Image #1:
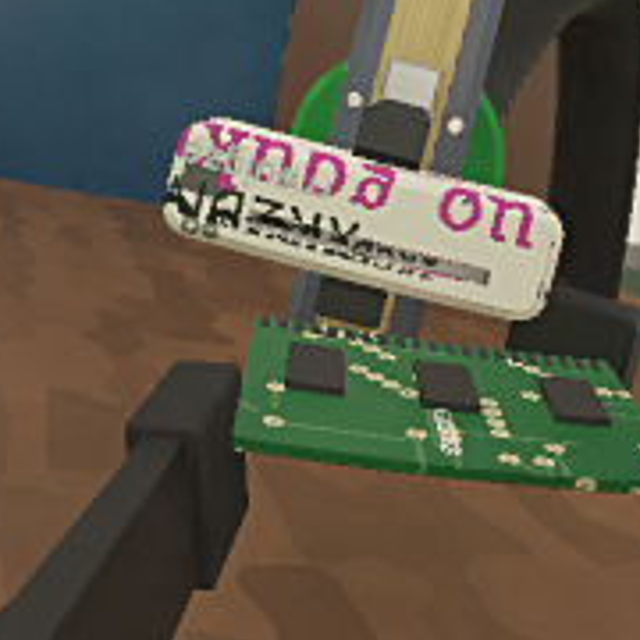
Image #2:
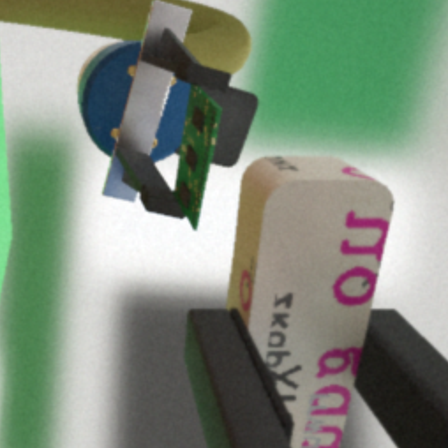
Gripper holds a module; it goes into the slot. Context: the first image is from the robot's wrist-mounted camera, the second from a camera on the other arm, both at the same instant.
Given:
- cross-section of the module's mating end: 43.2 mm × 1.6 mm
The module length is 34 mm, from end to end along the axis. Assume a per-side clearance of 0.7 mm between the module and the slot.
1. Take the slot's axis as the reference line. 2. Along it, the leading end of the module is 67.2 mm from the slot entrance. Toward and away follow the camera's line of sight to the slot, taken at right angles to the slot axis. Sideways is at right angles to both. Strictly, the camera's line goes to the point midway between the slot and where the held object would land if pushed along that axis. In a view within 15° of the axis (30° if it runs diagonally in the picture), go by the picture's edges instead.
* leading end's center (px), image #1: (433, 347)
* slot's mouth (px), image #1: (368, 249)
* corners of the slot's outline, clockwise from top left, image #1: (252, 209), (490, 270), (486, 286), (248, 225)
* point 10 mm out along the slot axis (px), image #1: (365, 258)
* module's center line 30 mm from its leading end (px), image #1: (463, 454)
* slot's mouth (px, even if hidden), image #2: (255, 305)
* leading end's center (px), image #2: (207, 174)
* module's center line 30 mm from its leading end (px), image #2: (185, 144)
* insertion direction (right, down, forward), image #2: [0.00, 0.39, -0.92]
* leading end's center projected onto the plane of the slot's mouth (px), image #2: (268, 258)
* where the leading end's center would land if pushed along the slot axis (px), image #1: (431, 256)

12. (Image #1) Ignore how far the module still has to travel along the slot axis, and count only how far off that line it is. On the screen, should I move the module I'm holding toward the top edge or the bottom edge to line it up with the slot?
top

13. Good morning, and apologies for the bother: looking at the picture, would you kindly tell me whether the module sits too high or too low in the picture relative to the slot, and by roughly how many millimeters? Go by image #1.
Too low, by 1 mm

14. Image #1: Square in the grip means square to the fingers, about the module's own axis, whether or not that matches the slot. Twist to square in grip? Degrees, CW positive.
-10°

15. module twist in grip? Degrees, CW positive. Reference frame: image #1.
+10°

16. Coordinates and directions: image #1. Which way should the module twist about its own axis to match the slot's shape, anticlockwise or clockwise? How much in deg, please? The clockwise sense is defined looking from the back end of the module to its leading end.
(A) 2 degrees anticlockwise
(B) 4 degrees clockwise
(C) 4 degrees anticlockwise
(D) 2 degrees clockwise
B

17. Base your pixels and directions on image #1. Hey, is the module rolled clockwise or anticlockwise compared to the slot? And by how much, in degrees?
anticlockwise, 4 degrees

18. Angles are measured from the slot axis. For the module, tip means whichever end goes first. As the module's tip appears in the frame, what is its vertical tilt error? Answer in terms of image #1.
Tip tilted up

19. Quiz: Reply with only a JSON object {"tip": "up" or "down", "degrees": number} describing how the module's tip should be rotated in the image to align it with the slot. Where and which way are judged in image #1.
{"tip": "down", "degrees": 6}

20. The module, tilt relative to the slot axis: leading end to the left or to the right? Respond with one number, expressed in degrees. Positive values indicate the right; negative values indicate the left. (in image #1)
-5
